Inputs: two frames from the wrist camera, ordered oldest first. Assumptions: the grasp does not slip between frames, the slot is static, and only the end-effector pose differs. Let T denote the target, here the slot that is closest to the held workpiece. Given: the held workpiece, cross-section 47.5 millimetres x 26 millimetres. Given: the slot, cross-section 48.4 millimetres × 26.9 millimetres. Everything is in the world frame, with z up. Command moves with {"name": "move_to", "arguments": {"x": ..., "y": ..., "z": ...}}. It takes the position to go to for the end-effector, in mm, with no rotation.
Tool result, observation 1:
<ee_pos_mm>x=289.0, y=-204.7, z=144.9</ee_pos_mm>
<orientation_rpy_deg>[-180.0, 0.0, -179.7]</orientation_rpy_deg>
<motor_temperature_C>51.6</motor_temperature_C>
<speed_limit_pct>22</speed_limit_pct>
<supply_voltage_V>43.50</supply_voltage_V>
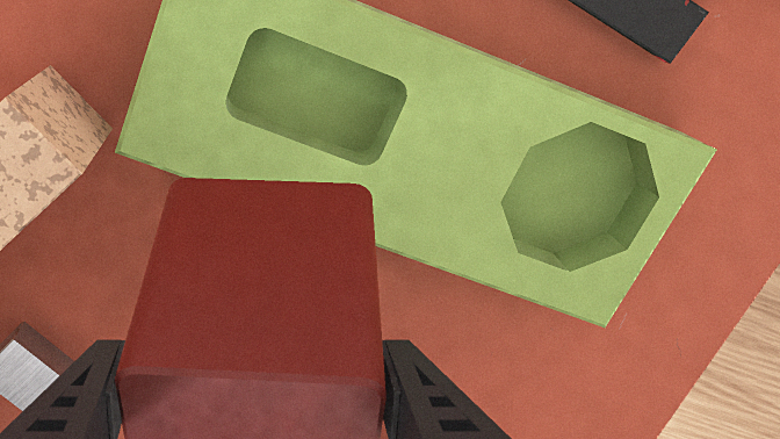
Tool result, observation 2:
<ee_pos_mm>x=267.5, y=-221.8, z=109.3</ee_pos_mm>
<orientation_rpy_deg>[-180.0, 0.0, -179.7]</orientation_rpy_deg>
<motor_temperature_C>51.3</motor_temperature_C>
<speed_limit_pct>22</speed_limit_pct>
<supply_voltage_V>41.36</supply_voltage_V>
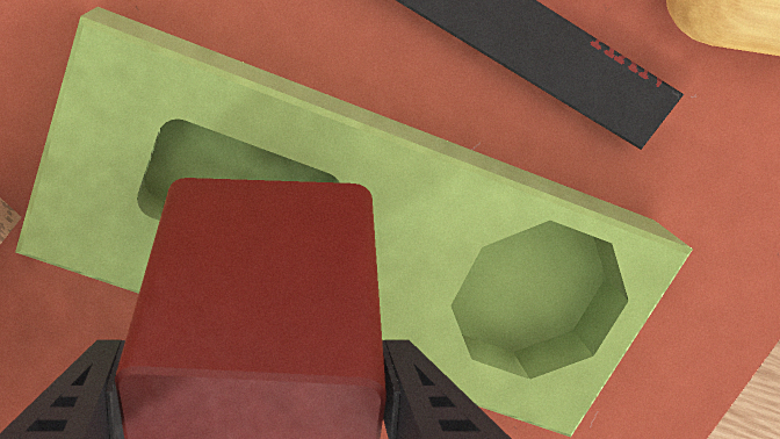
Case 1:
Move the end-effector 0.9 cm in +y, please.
{"name": "move_to", "arguments": {"x": 267.5, "y": -212.8, "z": 109.3}}
